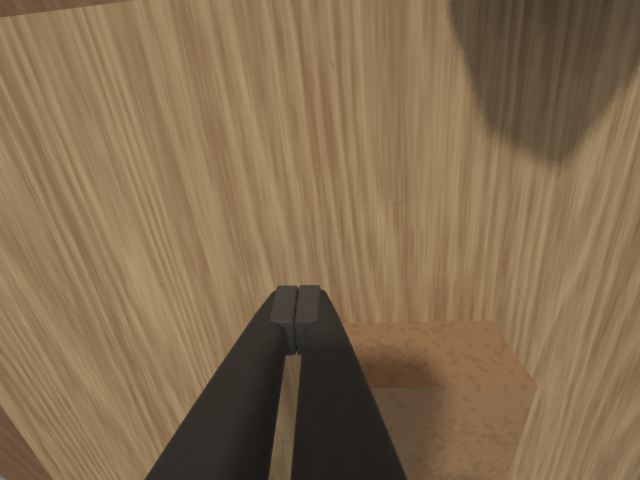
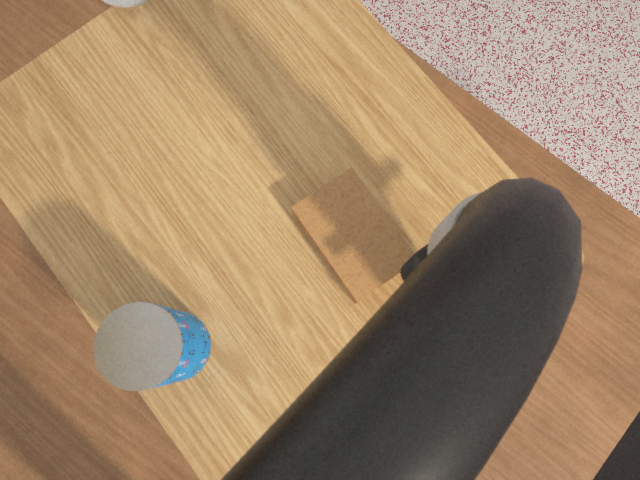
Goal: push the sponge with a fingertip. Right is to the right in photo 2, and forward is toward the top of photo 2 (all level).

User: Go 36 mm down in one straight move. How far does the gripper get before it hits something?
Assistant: About 13 mm
